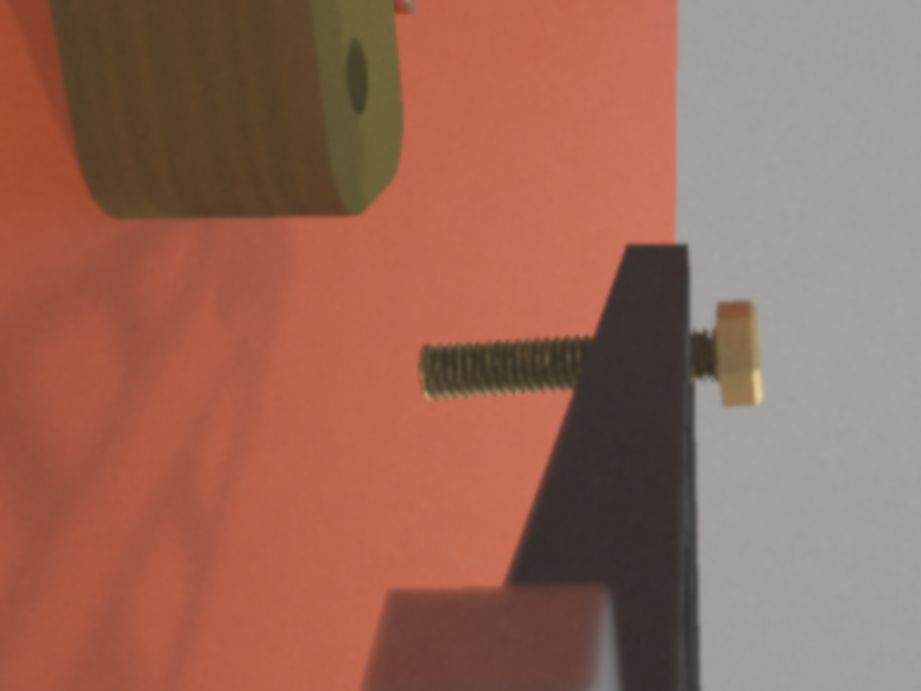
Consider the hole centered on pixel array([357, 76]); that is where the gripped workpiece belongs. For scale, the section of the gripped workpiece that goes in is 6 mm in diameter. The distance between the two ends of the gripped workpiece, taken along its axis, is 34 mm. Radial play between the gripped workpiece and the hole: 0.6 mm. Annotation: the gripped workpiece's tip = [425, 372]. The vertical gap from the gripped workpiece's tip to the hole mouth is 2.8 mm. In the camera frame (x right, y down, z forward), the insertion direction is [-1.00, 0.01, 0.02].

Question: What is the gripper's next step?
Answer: Swing the gripped workpiece's rear end 3 degrees toward the bottom of the picture, pivoting on its leading end. Move the gripped workpiece 28.8 mm toward the top of the picture and 11.1 mm nearer to the camera. Then slide it straight in.
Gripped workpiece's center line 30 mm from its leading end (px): [719, 354]
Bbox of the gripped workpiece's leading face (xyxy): [417, 343, 432, 400]
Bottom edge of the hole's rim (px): [358, 115]
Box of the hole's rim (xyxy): [346, 37, 367, 115]
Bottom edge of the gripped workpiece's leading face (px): [427, 400]
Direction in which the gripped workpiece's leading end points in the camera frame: [-1.00, 0.06, 0.03]
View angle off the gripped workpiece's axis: 76 degrees
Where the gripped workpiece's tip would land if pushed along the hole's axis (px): [397, 372]
